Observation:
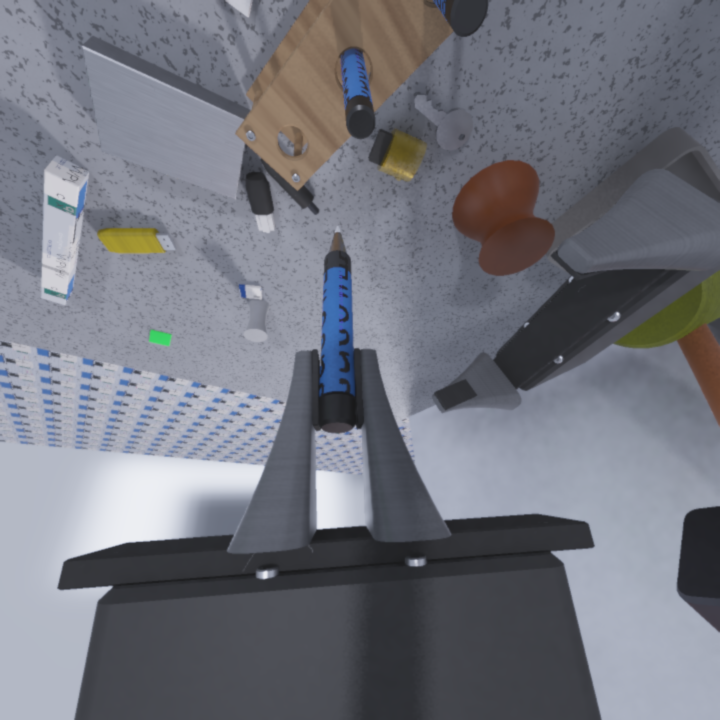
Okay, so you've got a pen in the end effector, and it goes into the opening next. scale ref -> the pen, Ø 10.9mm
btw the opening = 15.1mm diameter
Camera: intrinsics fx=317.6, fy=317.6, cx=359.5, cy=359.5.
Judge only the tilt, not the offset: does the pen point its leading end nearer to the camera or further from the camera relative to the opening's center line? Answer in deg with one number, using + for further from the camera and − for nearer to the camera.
+1.1

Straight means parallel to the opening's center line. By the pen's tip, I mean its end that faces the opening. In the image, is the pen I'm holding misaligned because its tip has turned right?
Yes

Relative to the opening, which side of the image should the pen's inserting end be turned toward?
Left

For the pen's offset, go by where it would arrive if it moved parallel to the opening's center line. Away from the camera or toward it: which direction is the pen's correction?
Toward the camera.

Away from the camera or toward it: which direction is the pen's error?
Away from the camera.
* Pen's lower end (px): (337, 227)
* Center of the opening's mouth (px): (292, 143)
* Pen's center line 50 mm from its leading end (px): (337, 314)
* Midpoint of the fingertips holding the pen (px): (336, 354)
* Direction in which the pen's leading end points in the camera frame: [-0.03, -0.85, 0.53]

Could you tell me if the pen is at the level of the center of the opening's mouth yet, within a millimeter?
No
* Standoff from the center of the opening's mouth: 57.1 mm
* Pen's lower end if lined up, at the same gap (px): (286, 213)
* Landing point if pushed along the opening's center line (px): (334, 157)
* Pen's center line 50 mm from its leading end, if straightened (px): (341, 316)
